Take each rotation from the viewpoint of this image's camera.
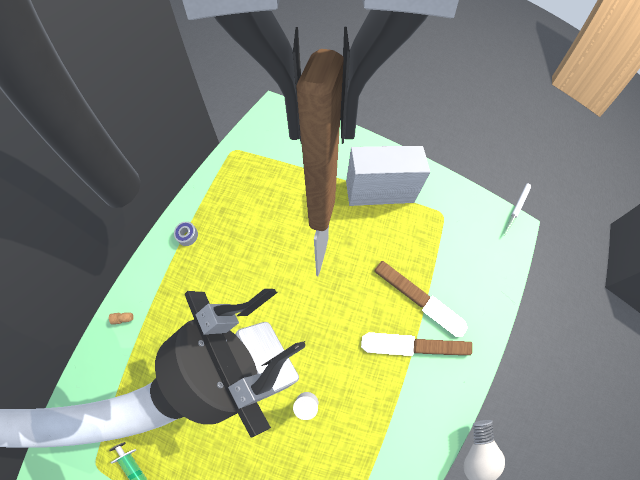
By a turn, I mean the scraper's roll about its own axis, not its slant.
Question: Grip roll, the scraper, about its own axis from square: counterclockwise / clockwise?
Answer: Clockwise
